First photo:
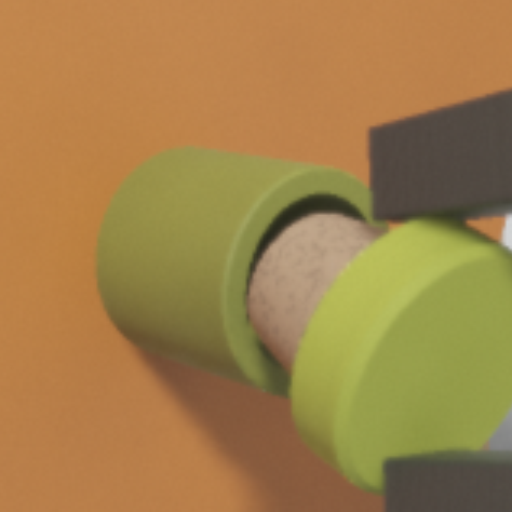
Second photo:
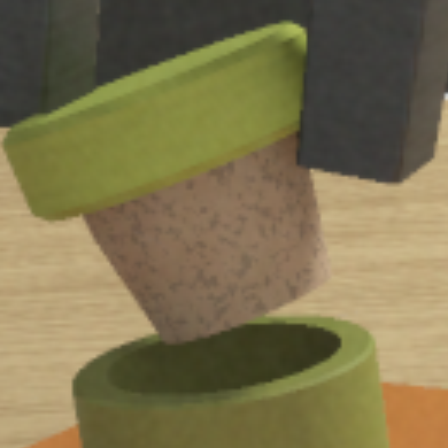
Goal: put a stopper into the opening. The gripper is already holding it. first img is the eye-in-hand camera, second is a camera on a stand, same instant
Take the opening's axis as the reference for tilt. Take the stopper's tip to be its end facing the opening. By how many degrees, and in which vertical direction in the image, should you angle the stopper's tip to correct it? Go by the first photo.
15° down

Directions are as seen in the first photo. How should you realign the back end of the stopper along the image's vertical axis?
Tilt it up

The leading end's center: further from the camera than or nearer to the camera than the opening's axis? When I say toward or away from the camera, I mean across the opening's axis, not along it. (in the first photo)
Nearer

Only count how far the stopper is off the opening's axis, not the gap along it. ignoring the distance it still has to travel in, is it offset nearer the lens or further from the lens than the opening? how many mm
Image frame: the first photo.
nearer the lens, 4.8 mm

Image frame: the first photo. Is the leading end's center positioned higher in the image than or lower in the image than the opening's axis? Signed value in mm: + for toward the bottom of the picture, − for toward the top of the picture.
-0.1
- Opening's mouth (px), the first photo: (315, 284)
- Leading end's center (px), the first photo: (307, 280)
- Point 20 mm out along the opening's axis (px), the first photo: (443, 315)
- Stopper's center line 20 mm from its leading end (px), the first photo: (427, 362)
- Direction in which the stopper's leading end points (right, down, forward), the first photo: [-0.58, -0.42, 0.70]
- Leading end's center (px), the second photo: (248, 307)
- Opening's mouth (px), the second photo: (224, 357)
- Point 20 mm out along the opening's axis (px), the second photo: (193, 148)
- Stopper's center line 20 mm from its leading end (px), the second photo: (164, 109)
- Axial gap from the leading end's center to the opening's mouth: 3.4 mm
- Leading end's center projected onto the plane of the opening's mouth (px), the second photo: (253, 342)
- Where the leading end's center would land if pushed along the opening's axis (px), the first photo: (286, 275)
